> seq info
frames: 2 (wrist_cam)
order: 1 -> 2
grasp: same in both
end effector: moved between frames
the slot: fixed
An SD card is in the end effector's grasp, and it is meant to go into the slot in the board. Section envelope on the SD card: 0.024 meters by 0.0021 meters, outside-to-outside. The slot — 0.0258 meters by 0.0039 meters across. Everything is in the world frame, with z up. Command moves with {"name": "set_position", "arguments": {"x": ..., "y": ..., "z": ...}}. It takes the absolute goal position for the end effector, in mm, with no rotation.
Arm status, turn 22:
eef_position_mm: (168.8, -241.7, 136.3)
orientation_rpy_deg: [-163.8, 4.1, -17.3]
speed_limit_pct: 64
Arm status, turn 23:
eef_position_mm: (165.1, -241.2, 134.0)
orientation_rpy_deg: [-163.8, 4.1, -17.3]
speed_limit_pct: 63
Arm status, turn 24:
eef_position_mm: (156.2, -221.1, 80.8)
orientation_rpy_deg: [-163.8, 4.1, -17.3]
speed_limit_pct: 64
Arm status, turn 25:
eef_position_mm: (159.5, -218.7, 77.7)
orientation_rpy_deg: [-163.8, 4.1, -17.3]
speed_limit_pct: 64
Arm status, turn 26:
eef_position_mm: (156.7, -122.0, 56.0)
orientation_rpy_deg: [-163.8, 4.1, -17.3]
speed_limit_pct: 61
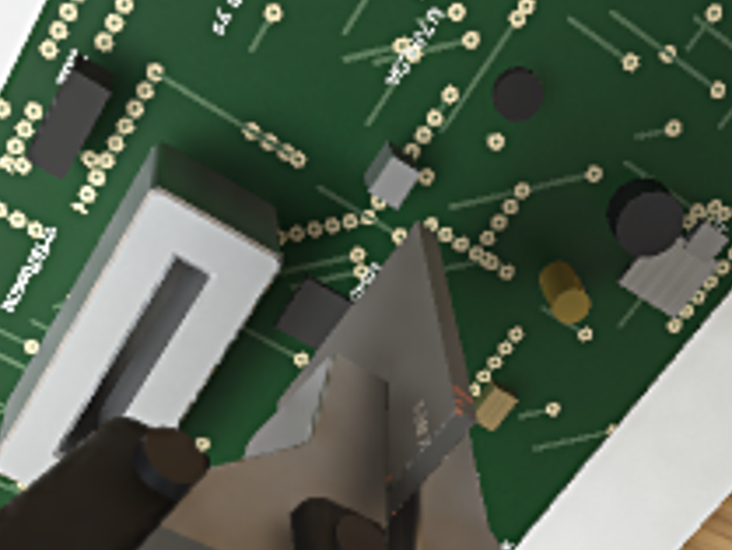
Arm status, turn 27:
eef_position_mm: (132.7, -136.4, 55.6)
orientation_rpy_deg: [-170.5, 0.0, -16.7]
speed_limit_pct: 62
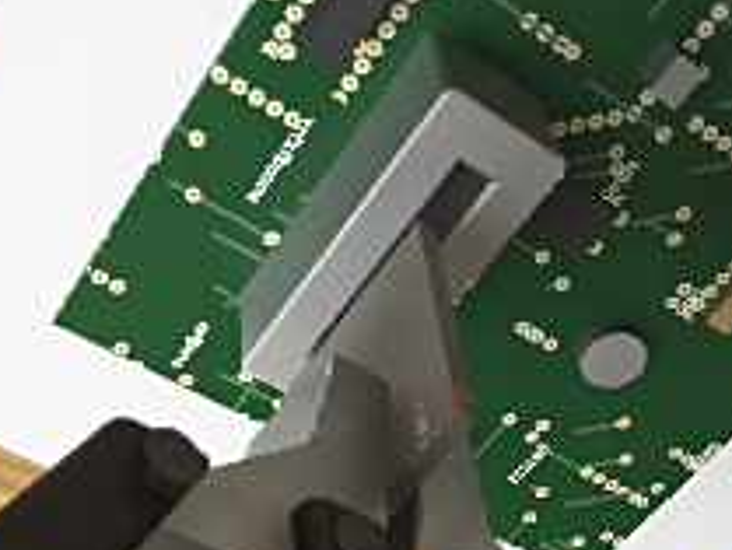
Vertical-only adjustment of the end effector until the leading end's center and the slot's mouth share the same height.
{"name": "set_position", "arguments": {"x": 132.7, "y": -136.4, "z": 50.9}}
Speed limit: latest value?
62%
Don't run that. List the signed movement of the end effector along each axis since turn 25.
(-26.8, 82.3, -22.1)
